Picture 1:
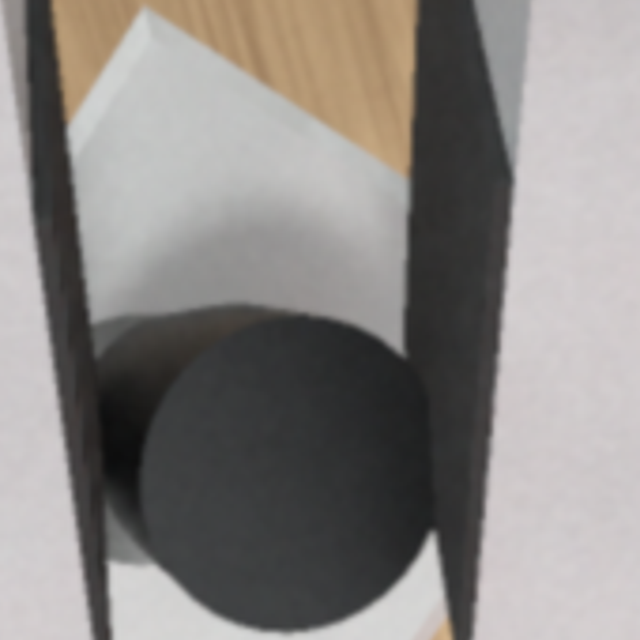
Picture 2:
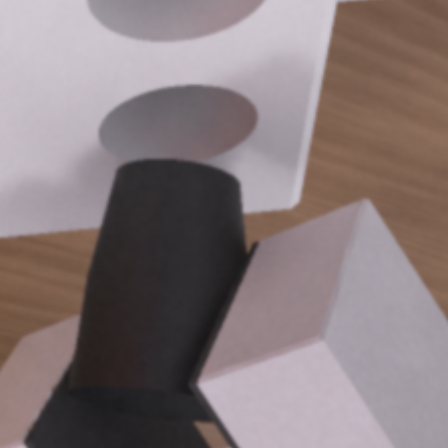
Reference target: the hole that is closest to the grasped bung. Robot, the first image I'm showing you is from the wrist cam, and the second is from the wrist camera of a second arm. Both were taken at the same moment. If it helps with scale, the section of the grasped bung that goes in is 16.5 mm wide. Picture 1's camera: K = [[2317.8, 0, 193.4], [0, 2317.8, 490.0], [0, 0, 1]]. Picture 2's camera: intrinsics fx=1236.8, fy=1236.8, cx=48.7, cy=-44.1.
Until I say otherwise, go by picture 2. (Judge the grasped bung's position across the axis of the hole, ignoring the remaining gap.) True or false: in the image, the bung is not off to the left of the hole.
False

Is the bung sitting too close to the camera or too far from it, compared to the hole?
Too far

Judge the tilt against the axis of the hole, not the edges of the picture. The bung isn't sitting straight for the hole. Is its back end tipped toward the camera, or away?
Away

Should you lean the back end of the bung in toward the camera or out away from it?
toward

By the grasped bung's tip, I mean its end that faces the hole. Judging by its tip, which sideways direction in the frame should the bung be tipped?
Left

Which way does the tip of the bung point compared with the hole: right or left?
Right

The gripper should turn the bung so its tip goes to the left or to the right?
So the tip goes to the left.
